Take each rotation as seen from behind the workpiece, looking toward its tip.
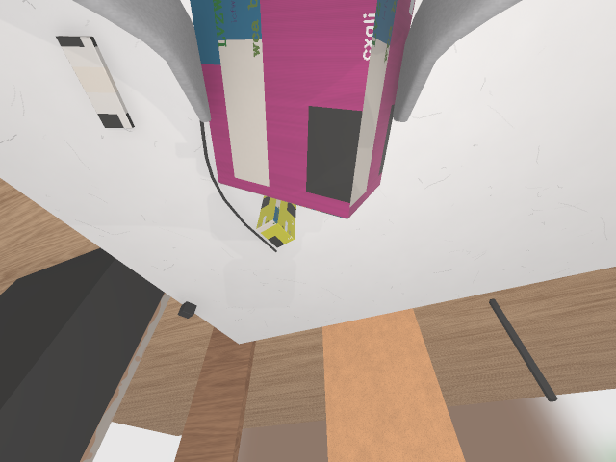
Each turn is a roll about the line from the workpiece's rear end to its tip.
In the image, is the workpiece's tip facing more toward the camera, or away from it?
away
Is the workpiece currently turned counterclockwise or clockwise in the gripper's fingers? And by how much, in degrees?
clockwise, 29°
